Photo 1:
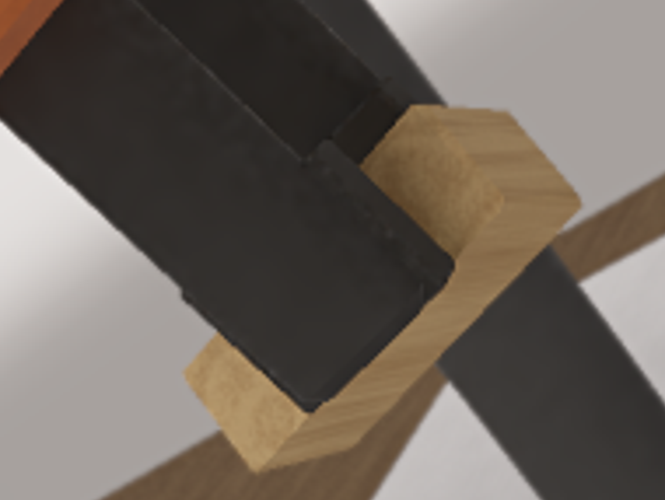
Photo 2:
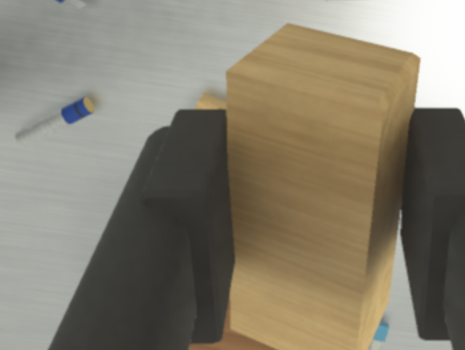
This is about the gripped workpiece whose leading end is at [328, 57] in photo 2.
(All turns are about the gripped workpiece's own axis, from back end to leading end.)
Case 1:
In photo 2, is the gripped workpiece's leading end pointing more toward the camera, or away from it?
toward
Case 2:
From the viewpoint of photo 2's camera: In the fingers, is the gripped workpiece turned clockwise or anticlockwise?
clockwise
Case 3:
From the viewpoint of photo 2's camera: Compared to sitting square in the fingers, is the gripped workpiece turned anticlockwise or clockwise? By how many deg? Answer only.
clockwise, 24 deg
